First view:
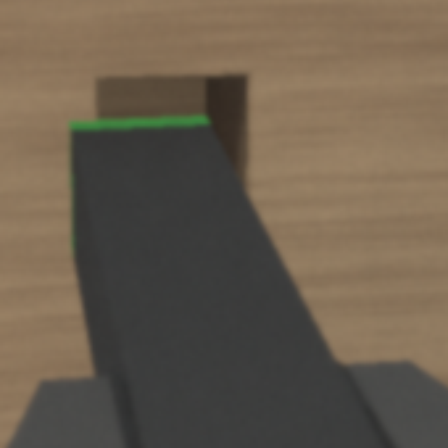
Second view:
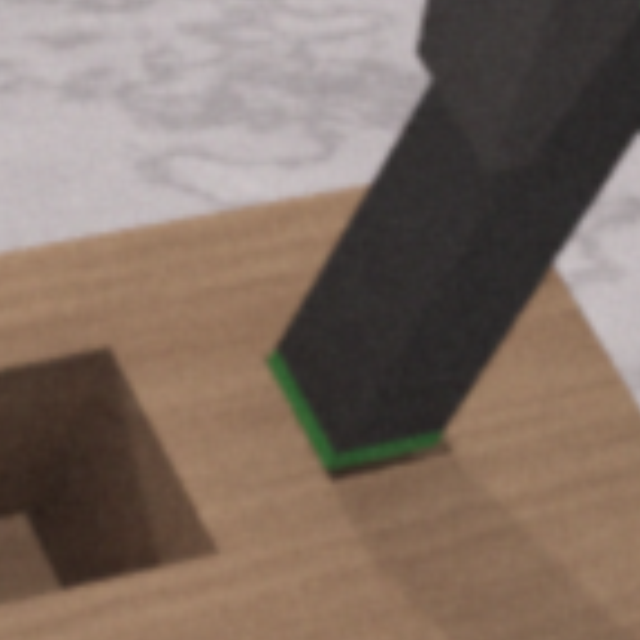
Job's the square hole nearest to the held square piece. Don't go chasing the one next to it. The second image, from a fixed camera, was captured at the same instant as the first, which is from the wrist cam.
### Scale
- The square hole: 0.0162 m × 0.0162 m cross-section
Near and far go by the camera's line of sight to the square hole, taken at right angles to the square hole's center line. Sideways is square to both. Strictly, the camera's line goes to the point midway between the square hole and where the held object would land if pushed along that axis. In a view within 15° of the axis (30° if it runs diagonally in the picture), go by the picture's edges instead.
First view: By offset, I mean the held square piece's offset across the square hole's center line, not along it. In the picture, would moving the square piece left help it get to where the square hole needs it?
No

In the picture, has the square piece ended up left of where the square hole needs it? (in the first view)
Yes

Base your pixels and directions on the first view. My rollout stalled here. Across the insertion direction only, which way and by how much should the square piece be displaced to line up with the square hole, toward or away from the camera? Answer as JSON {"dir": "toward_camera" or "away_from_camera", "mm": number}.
{"dir": "toward_camera", "mm": 0.8}
